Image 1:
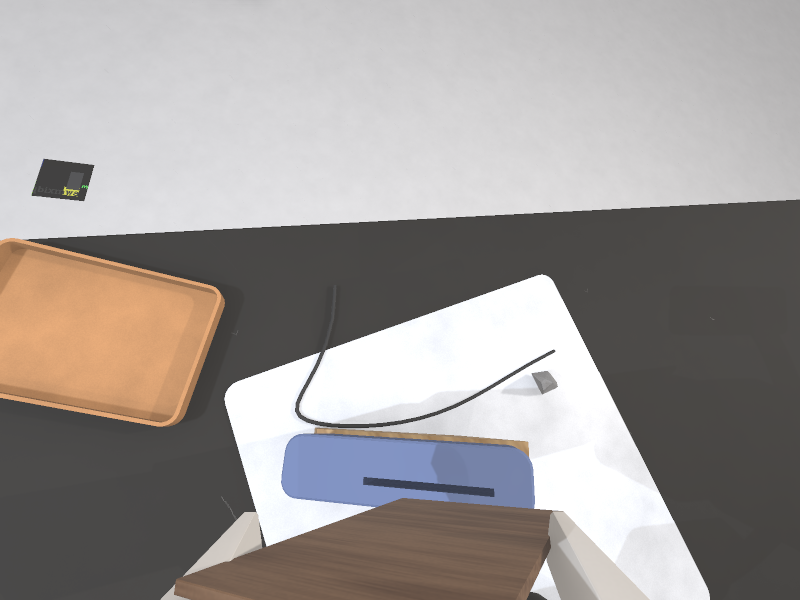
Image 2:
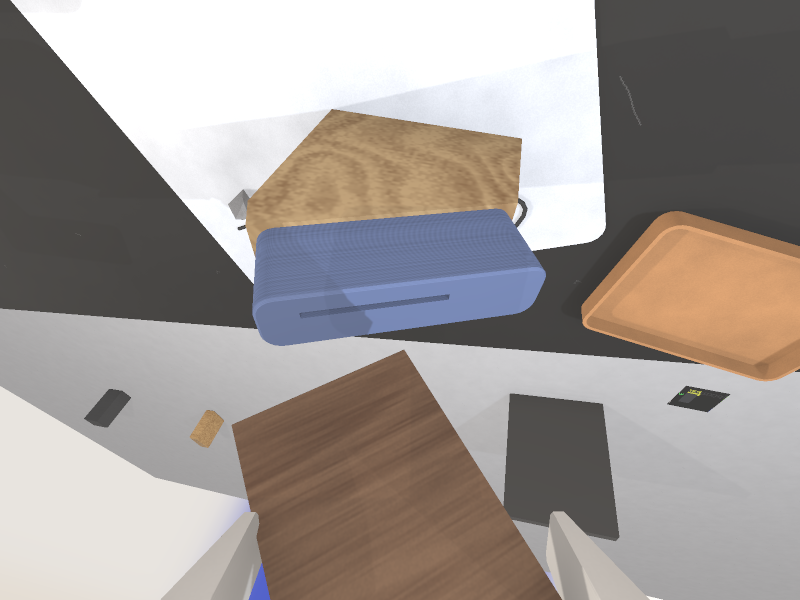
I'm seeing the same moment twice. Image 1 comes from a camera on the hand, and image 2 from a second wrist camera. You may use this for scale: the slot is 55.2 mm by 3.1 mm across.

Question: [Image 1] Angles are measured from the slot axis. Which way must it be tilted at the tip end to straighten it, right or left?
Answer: left

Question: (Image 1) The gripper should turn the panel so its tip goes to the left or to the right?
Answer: So the tip goes to the left.

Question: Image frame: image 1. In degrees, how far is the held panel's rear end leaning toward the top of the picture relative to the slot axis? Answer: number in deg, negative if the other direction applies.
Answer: -1

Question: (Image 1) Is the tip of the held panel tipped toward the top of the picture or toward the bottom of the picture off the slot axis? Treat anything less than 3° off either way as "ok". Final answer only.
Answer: ok

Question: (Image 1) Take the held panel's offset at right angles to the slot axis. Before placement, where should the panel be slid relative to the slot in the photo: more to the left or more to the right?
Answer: It should be slid more to the left.

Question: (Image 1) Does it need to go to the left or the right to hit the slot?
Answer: left

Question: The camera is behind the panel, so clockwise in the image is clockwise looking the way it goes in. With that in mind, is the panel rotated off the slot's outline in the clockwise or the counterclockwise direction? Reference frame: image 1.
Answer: It's rotated off in the counterclockwise direction.

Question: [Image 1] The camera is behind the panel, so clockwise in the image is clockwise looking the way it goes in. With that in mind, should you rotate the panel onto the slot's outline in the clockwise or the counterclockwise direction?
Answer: Rotate it in the clockwise direction.

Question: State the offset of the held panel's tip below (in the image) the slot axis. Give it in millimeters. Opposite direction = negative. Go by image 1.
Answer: 2.3
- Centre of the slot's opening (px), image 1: (426, 486)
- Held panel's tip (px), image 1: (475, 507)
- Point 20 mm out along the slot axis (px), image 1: (417, 493)
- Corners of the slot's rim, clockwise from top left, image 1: (363, 476), (494, 488), (494, 497), (362, 484)
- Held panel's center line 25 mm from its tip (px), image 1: (448, 524)
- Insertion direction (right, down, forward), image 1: [0.22, 0.32, 0.92]
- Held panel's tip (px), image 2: (324, 386)
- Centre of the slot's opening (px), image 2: (377, 306)
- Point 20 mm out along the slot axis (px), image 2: (387, 351)
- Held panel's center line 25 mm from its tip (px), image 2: (356, 461)
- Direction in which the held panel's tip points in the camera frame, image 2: [-0.46, -0.65, 0.60]
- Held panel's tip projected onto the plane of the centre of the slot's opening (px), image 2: (317, 311)
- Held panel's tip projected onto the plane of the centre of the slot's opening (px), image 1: (478, 494)

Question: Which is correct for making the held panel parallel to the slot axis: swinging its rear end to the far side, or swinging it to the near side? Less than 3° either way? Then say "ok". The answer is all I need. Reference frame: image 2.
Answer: ok
